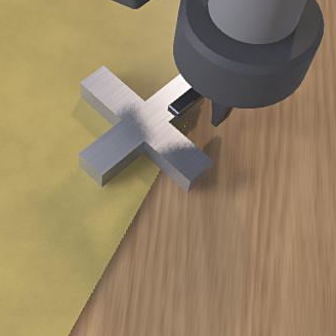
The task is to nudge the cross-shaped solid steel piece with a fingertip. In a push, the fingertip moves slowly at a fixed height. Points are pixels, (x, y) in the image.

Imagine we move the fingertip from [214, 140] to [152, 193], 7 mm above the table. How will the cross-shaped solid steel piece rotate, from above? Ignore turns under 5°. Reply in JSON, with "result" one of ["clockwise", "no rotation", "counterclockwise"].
{"result": "clockwise"}
